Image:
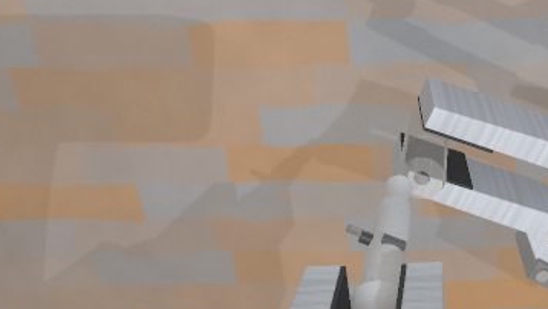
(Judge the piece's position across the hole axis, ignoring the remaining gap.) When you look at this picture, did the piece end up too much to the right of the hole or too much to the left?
left
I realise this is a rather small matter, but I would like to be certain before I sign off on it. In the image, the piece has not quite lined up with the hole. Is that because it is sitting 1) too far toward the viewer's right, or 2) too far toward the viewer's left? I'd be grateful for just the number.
2
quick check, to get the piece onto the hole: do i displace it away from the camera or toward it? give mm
away from the camera, 2.8 mm
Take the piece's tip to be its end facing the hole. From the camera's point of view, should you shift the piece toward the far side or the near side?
The far side
